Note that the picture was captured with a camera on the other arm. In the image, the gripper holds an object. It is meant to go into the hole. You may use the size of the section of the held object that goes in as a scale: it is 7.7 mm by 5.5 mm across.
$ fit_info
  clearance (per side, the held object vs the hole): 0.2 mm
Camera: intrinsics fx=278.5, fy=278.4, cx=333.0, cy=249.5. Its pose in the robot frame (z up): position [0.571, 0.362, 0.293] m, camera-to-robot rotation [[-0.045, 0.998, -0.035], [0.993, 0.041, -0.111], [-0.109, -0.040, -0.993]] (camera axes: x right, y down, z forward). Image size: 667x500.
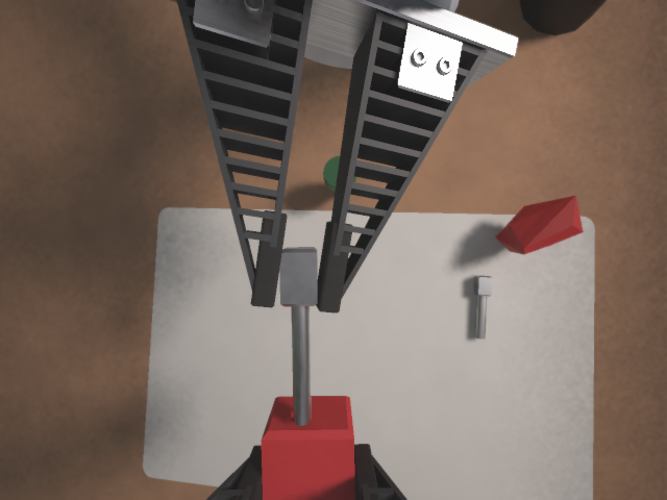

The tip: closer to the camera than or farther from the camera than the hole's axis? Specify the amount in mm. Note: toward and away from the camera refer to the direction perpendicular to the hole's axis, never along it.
5.9 mm closer
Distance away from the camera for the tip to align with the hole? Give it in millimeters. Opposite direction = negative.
5.9
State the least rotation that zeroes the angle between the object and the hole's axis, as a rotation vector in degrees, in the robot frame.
[0, 0, 0]
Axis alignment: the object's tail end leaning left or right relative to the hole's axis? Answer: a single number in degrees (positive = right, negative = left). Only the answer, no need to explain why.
0
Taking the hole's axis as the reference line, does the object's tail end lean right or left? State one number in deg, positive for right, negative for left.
0
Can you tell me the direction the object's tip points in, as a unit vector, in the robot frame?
[0.99, 0.04, -0.11]
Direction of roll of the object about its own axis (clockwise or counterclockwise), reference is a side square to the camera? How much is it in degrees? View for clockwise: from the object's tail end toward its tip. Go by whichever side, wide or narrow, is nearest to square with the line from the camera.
4° clockwise
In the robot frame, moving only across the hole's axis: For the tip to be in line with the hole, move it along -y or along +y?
-y
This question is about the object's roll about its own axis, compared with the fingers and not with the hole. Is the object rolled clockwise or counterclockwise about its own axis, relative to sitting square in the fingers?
Clockwise
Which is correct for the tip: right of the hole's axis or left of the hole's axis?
Right
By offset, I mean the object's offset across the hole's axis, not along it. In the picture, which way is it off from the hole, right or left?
right
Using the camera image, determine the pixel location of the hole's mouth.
(299, 413)
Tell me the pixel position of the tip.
(302, 417)
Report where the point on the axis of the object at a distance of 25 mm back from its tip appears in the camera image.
(301, 341)
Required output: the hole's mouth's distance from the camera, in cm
11.2 cm
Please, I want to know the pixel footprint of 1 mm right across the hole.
2.9
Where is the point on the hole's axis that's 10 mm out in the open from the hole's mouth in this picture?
(298, 386)
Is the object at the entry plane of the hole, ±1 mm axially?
No
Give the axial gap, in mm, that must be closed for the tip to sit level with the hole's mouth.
2.9 mm
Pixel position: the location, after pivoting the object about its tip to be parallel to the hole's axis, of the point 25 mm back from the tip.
(301, 341)
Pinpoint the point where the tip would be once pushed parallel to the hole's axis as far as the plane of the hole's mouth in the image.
(302, 425)
